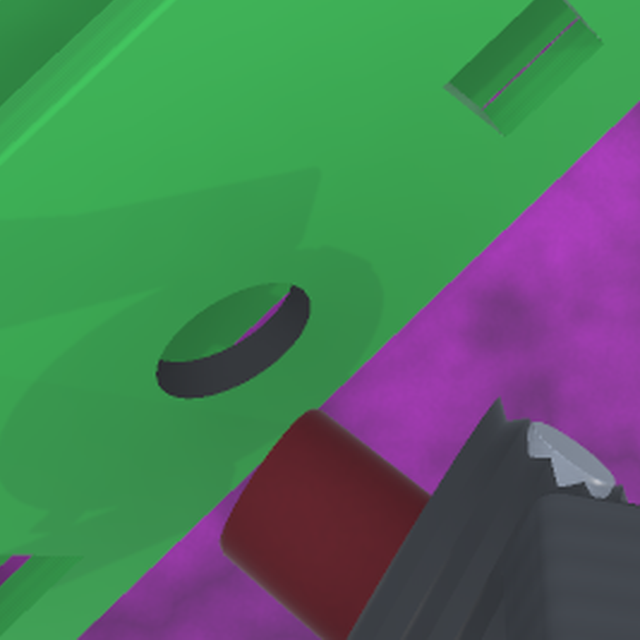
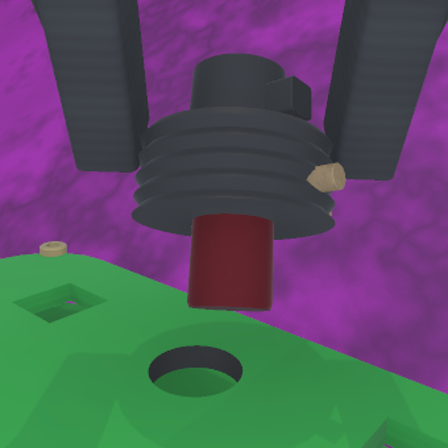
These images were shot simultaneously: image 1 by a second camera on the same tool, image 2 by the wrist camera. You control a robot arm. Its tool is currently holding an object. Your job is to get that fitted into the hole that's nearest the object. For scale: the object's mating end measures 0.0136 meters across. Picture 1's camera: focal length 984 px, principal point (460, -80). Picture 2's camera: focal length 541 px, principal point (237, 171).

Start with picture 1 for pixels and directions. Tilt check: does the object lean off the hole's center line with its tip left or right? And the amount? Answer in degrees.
left, 25 degrees
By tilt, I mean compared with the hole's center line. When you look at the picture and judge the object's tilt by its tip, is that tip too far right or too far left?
The tip is too far left.
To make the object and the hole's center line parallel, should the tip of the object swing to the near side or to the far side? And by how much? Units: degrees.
far side, 12 degrees
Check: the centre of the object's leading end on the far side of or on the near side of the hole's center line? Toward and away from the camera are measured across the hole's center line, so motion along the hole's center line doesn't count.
far side
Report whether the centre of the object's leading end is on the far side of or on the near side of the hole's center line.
far side
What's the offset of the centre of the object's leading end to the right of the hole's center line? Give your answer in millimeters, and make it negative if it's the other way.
-2.0
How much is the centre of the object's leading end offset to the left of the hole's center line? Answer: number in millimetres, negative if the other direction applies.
2.0
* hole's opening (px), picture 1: (236, 341)
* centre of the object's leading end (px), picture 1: (269, 475)
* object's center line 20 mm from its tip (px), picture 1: (455, 628)
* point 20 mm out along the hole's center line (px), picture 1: (327, 543)
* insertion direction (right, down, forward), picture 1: [-0.52, -0.53, 0.67]
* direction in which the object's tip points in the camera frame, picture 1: [-0.83, -0.46, 0.31]
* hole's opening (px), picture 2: (195, 369)
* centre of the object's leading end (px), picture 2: (229, 308)
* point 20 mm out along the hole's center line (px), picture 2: (198, 251)
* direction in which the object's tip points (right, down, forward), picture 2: [-0.04, 0.95, -0.29]
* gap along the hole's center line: 10.6 mm
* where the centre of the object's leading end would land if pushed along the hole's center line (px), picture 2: (227, 370)
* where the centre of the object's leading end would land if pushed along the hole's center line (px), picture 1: (226, 376)
